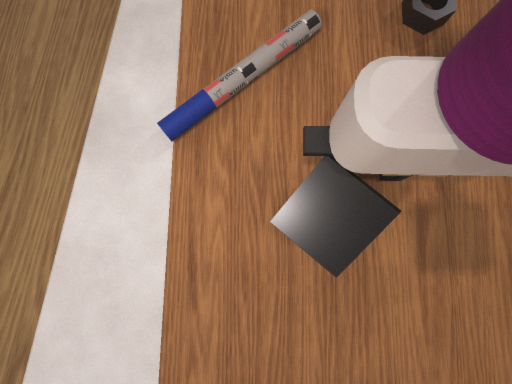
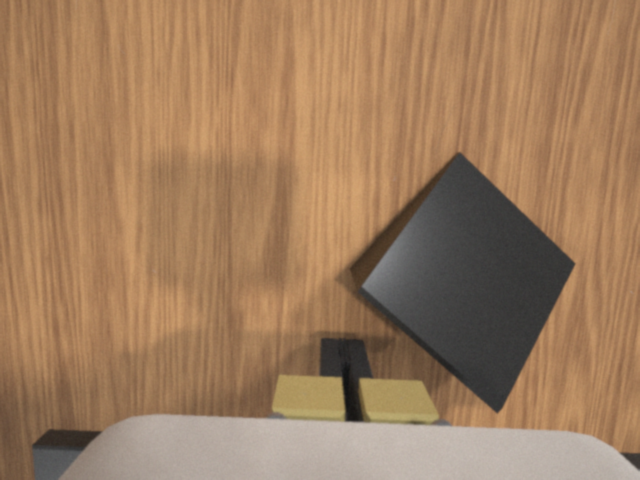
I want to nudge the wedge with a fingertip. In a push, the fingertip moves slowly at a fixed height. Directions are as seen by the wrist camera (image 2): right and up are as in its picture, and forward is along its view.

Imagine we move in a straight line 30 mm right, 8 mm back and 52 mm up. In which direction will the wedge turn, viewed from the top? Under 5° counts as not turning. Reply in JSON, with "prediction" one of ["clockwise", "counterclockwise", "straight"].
{"prediction": "clockwise"}

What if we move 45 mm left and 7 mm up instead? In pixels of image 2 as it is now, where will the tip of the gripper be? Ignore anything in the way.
(213, 344)

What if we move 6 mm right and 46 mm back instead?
(376, 429)

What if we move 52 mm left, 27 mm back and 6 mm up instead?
(160, 374)

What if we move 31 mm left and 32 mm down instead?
(253, 455)
